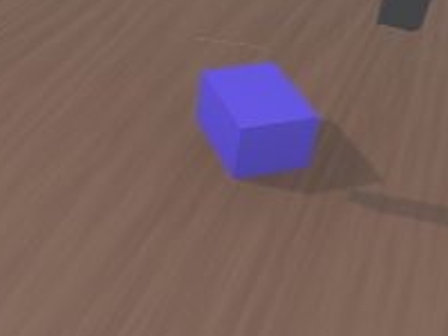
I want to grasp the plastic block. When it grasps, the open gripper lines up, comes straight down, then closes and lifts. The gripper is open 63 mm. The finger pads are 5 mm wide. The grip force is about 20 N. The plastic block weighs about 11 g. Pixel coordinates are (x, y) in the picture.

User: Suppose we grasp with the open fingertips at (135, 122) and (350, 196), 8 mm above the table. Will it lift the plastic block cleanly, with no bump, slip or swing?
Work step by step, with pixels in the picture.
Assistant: Way in: clear.
The fingers overlap it by 10 mm from their tips.
They meet a corner or a slope.
That's too steep for friction to hold.
Answer: No
